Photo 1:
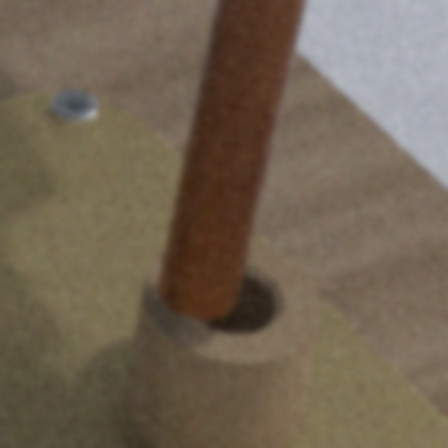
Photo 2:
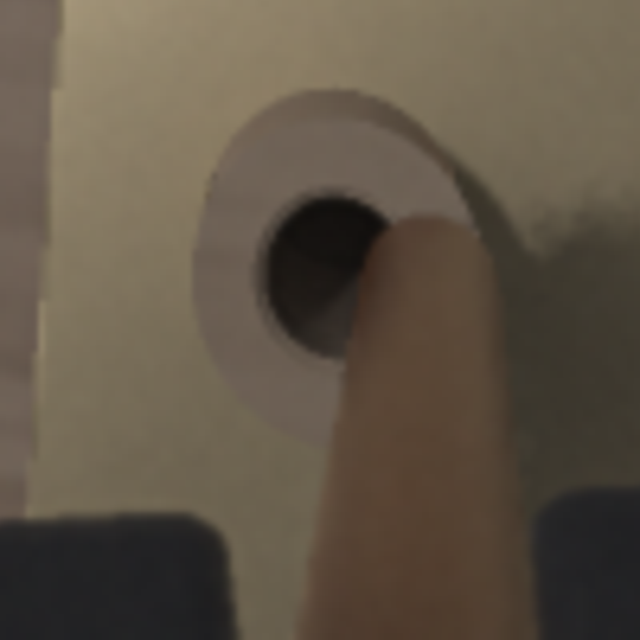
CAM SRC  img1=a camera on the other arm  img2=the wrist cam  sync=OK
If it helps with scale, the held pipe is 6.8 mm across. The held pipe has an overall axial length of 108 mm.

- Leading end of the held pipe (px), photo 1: [197, 290]
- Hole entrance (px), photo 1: [232, 297]
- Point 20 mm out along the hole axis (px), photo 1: [264, 117]
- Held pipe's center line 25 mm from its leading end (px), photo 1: [250, 51]
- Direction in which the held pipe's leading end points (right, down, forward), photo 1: [-0.11, 0.77, 0.63]
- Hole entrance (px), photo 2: [338, 279]
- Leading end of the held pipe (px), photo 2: [431, 289]
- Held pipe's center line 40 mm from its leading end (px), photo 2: [420, 547]
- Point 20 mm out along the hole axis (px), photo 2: [343, 375]
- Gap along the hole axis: 3.4 mm
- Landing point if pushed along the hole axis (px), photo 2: [427, 275]
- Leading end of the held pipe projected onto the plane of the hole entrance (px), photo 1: [192, 320]
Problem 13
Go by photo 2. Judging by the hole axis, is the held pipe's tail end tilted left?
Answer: Yes
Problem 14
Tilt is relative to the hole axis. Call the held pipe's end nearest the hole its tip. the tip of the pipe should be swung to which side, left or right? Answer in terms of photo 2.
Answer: left
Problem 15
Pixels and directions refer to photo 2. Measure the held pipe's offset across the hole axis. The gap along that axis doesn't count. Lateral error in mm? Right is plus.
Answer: 4.6 mm
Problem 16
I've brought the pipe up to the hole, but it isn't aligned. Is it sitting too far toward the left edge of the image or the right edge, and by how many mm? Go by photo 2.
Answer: The right edge, 4.6 mm
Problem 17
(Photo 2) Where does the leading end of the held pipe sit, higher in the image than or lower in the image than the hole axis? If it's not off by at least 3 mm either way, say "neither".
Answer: neither
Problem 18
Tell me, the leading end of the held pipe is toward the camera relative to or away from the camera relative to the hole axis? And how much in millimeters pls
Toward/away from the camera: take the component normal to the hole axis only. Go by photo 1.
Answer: Toward, 3.5 mm
